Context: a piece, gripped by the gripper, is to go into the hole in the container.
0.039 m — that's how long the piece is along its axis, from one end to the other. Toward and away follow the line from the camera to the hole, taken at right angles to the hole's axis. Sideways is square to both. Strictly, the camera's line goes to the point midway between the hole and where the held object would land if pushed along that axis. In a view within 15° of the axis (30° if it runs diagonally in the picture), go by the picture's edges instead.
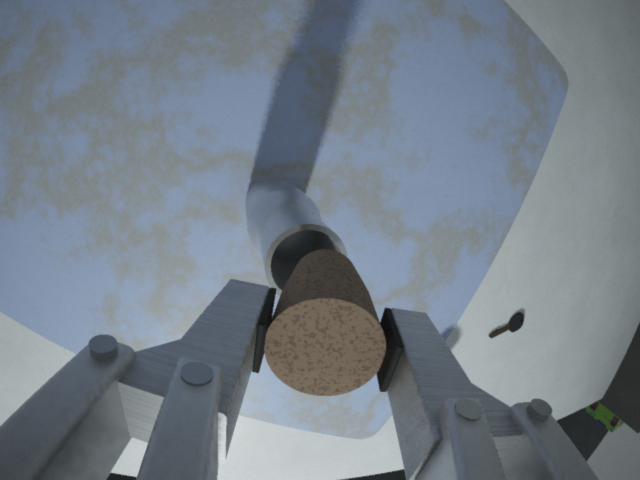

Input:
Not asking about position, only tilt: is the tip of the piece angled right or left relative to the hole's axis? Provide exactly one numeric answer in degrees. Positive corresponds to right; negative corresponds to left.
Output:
13
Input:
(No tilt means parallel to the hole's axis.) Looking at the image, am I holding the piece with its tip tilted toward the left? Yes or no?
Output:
No
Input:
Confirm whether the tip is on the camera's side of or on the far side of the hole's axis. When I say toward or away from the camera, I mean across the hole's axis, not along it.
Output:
far side
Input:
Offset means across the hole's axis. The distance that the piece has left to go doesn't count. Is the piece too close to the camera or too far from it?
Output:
Too far
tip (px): (325,279)
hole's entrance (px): (307,265)
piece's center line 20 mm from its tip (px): (325,309)
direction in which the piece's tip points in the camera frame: [0.01, -0.29, 0.96]
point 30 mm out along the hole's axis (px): (329,304)
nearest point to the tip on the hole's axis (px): (314,277)
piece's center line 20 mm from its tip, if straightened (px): (343,308)
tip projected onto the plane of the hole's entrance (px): (317,267)
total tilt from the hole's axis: 14°
